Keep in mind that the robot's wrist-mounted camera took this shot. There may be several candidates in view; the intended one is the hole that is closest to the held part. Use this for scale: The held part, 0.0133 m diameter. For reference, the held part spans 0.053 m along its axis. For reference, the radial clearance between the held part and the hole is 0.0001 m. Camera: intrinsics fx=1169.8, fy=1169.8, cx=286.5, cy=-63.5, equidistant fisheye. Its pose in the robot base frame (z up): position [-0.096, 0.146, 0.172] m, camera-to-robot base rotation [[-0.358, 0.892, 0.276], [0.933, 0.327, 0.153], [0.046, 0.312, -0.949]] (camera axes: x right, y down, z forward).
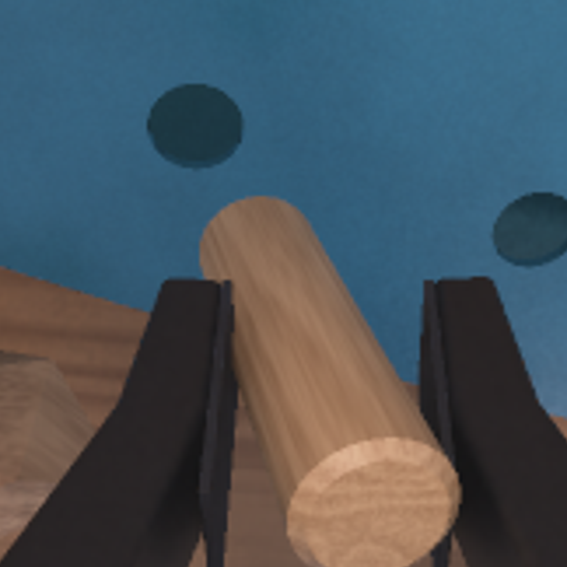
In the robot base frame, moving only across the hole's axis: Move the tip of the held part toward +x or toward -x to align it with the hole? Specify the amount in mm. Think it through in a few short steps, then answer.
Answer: Move to the right ≈ -7.6 mm, along [-0.33, 0.94, 0.00]
Move further from the camera ≈ 2.3 mm, along [0.94, 0.33, 0.00]
x: -7.6 × -0.33 + 2.3 × 0.94 = 4.7 mm
Final answer: 4.7 mm +x
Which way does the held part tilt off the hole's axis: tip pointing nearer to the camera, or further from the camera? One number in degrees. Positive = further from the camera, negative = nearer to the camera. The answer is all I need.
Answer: 10
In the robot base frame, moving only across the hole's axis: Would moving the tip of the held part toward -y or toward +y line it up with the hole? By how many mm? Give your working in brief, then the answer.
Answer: Move to the right ≈ -7.6 mm, along [-0.33, 0.94, 0.00]
Move further from the camera ≈ 2.3 mm, along [0.94, 0.33, 0.00]
y: -7.6 × 0.94 + 2.3 × 0.33 = -6.4 mm
Final answer: 6.4 mm -y
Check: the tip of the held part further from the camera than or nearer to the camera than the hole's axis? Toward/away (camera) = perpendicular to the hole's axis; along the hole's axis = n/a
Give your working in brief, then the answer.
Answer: Tip at [255, 246], hole at [195, 127]
Gap along the axis ≈ 33.9 mm
Pushed straight in, it lands at [250, 113]
Its miss has a component of 14.5 px nearer to the camera
Scale that way ≈ 6.34 px/mm
Offset = 14.5 / 6.34 = 2.3 mm
Final answer: Nearer
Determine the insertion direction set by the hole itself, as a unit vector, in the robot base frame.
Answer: [0.00, 0.00, -1.00]
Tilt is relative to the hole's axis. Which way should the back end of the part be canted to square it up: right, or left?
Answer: It should be canted left.
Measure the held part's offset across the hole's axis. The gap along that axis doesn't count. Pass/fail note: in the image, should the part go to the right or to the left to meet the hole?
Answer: To the left
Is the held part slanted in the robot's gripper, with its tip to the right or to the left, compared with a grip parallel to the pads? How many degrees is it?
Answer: 13 degrees left
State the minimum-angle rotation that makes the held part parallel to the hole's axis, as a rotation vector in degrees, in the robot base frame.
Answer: [4, 12, 0]
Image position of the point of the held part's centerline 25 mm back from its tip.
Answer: [300, 347]
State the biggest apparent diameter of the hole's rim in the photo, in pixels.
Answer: 96
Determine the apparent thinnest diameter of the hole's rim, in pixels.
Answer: 85
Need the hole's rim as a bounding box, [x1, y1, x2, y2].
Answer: [147, 83, 243, 169]
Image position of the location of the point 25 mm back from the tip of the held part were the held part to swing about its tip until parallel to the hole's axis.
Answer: [261, 388]
